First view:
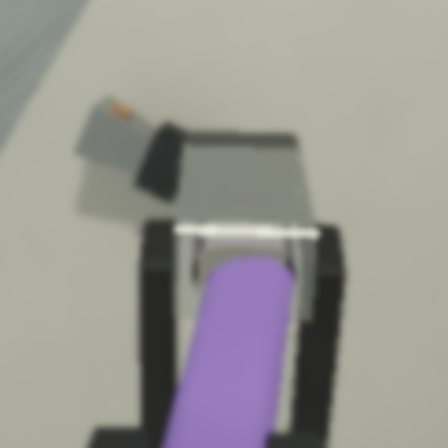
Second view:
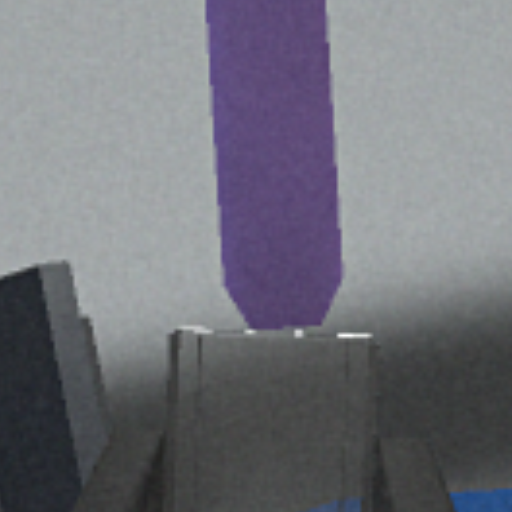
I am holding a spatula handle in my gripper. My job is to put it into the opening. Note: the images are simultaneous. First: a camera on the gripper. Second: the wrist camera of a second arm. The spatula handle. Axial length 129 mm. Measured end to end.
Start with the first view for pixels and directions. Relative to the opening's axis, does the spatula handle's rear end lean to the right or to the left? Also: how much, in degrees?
Left, 6.2°
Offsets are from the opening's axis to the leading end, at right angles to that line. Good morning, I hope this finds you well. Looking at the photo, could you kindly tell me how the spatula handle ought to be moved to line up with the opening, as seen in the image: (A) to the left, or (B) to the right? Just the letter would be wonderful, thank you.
A
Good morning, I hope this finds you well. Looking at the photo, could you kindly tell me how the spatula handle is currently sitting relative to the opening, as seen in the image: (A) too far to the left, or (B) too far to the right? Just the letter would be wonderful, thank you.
B
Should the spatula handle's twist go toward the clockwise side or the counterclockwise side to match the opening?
clockwise
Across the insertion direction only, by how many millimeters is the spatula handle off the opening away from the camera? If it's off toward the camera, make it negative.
-1.2 mm
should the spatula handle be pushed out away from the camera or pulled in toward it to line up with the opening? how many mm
pushed out away from the camera, 1.2 mm
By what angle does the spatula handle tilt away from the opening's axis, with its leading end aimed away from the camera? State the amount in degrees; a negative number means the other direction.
-4.4
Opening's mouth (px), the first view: (244, 276)
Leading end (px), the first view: (253, 269)
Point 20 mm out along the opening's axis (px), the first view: (246, 346)
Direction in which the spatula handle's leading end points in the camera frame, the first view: [0.13, -0.52, 0.84]
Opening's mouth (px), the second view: (274, 332)
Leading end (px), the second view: (286, 326)
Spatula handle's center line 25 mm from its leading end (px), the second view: (268, 43)
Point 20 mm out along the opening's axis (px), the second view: (283, 104)
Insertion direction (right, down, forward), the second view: [-0.04, 1.00, 0.05]
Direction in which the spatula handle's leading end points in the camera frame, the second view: [0.06, 0.99, 0.13]
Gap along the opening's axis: 0.5 mm
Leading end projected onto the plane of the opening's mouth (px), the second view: (286, 332)
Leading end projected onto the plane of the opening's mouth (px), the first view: (252, 267)
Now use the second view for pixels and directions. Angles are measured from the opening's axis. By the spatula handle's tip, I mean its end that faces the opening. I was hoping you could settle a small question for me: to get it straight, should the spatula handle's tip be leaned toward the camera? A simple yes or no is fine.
Yes
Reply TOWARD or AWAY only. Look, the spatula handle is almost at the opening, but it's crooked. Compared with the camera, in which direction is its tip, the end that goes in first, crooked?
AWAY
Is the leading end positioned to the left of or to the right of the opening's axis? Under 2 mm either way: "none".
none
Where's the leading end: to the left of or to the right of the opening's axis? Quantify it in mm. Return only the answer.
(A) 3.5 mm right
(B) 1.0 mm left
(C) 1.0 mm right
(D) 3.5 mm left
C
